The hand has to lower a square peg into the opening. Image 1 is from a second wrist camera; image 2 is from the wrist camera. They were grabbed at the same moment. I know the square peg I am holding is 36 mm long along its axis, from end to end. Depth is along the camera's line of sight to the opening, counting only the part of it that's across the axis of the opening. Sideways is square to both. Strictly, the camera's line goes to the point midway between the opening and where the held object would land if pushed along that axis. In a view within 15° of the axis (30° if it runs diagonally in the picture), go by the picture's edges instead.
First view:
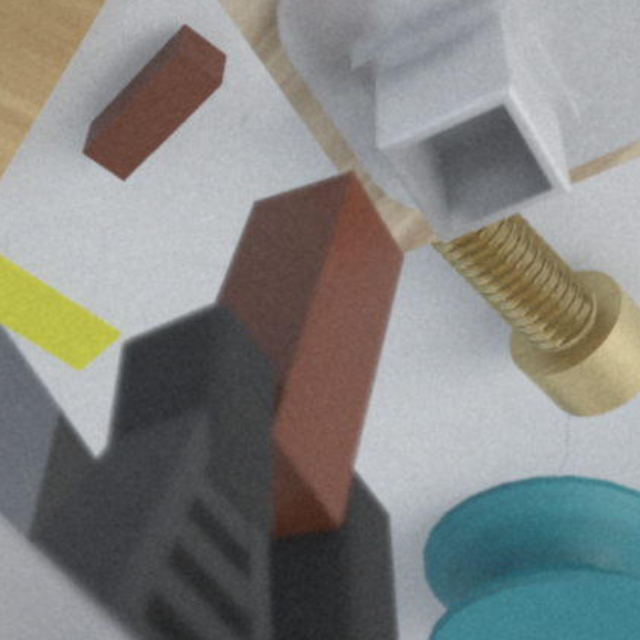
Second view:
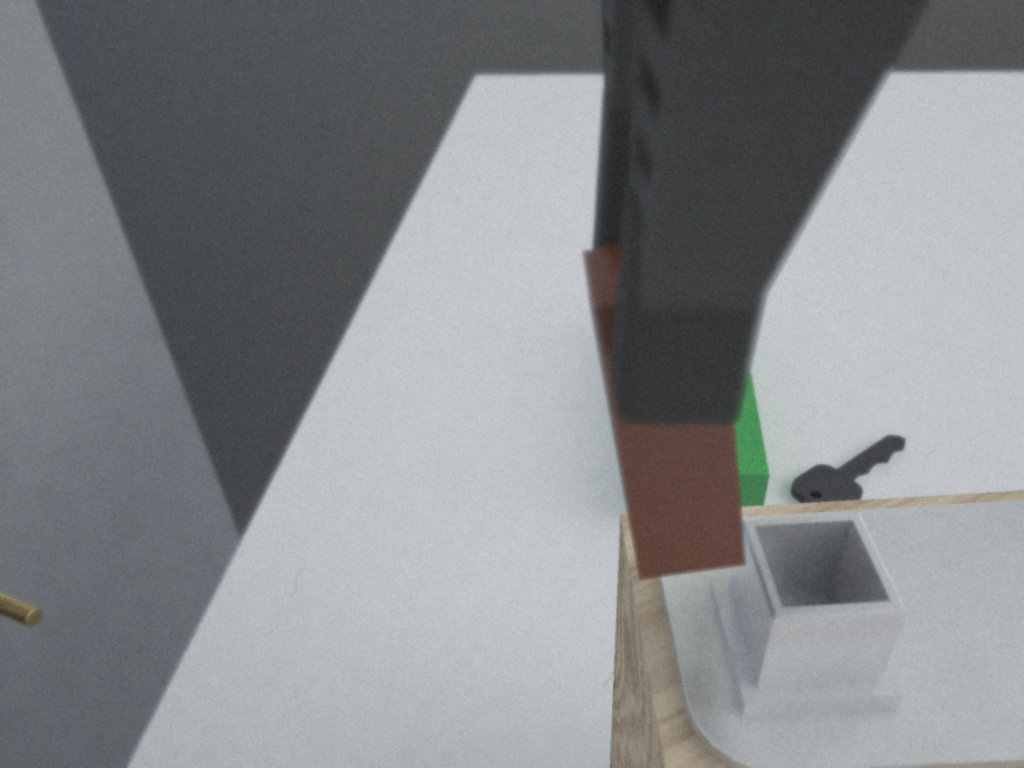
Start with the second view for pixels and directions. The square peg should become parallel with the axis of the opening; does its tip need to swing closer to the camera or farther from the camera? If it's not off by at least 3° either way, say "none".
none

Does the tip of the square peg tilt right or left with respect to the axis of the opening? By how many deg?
10° right

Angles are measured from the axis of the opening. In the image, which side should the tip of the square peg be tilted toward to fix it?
Left

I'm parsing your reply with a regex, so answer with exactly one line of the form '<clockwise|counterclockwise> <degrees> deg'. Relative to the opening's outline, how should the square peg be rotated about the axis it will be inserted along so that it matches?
counterclockwise 2 deg

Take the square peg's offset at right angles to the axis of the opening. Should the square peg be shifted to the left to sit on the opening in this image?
No

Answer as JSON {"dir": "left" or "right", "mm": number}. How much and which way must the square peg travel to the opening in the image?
{"dir": "right", "mm": 16}
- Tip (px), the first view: (329, 228)
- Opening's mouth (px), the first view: (474, 170)
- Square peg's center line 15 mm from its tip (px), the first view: (298, 325)
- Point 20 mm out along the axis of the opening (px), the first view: (488, 300)
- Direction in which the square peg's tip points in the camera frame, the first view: [0.25, -0.64, 0.73]
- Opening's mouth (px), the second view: (819, 561)
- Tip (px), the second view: (683, 534)
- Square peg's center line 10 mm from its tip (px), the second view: (675, 471)
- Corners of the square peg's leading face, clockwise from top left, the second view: (628, 507), (724, 493), (746, 565), (639, 580)
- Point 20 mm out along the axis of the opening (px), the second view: (853, 435)
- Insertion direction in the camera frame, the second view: [0.05, 0.78, 0.62]
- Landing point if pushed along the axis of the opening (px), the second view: (681, 552)
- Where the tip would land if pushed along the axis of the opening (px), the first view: (329, 210)

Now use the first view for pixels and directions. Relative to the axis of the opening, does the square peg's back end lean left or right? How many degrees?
10° left

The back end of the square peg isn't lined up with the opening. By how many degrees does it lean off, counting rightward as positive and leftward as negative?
-10°
